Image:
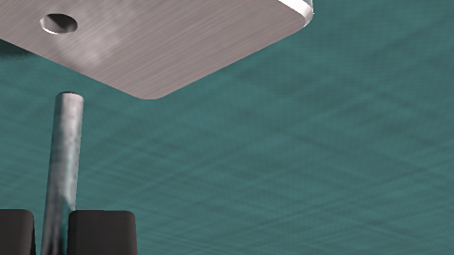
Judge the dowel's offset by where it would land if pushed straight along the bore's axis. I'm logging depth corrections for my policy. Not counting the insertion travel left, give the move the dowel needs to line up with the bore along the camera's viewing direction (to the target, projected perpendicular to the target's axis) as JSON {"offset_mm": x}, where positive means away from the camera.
{"offset_mm": -16.8}
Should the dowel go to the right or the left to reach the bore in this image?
The left
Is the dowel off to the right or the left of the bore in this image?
The right
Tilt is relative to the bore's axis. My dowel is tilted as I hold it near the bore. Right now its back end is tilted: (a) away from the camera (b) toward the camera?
a
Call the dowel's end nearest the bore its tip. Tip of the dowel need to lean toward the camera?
No
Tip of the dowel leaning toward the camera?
Yes
